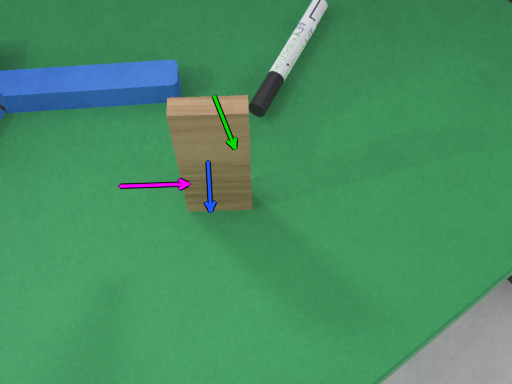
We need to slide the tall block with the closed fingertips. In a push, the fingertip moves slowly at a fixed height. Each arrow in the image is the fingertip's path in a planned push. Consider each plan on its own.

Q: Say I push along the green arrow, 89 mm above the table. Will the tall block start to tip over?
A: Yes.

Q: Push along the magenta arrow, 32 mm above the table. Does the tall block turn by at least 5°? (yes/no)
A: no
